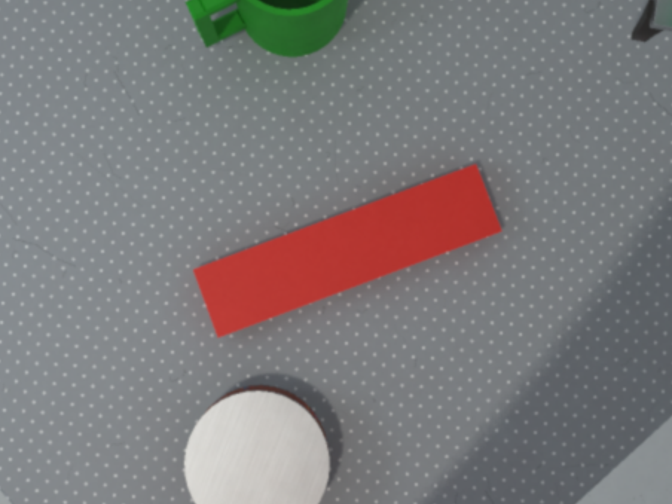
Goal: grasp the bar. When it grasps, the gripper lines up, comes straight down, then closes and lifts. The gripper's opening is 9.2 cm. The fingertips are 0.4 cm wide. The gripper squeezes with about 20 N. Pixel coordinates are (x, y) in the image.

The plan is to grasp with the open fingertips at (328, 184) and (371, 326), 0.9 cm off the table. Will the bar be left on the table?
No
